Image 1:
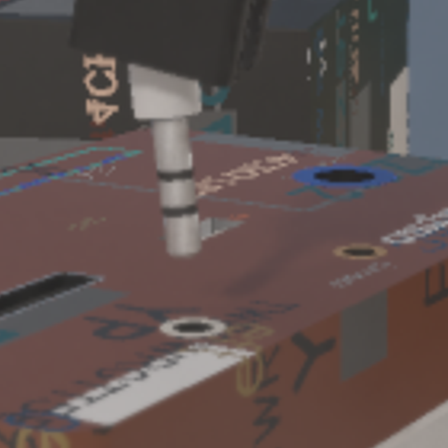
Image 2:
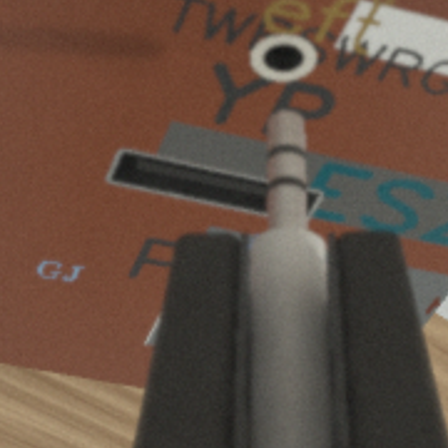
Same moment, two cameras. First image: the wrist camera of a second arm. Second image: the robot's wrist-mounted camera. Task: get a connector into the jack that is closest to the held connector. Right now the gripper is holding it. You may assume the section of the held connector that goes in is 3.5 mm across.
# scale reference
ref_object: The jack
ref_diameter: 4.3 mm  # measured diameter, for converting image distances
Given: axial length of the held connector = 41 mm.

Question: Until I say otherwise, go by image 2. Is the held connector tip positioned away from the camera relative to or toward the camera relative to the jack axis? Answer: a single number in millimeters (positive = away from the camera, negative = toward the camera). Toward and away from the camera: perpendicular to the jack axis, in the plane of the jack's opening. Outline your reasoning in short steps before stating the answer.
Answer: Image 2: leading end at [285, 118], jack at [283, 58]
Image 1: leading end at [185, 255], jack at [193, 327]
Let g be the gap along the axis, d the offset away from image 2's camera, and s the offset to the right in image 2
s ≈ 0.0 mm
In image 2 it looks 5.8 mm out along the axis: 0.73 g + 0.69 d = 5.8
In image 1 it looks -0.5 mm across the axis (right is positive): -0.98 d - 0.2 s = -0.5
Solving: g = 7.5 mm, d = 0.5 mm
So: 0.5
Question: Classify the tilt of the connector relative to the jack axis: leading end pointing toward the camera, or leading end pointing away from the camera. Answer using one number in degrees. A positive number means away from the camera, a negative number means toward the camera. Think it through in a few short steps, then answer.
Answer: If it were straight, the connector would be seen about 49° from end-on
It's seen about 54° from end-on
Its rear end leans 54 - 49 = 5° away from the camera, so its leading end points toward the camera
So: -5
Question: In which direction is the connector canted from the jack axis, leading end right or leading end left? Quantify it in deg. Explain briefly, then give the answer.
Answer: Leading end at [285, 118]
30 mm back along its center line: [291, 426]
If it were straight, that would be at [297, 411]
The difference has a component of 6.5 px left
At about 12.6 px/mm, that's 6.5 / 12.6 = 0.5 mm
Its rear end leans asin(0.5 / 30) = 1° that way, so its leading end points right
So: right, 1°
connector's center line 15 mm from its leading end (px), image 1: [166, 102]
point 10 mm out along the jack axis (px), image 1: [189, 230]
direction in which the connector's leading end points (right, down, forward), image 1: [0.06, 0.92, 0.39]
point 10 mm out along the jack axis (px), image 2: [286, 135]
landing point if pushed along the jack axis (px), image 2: [283, 61]
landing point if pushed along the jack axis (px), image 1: [188, 327]
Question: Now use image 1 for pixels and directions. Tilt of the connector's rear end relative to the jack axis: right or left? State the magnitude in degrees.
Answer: left, 5°
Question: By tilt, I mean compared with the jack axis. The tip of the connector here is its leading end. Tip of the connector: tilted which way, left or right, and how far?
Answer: 5° to the right
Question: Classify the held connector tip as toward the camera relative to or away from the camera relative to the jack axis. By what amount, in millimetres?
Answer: away, 0.1 mm
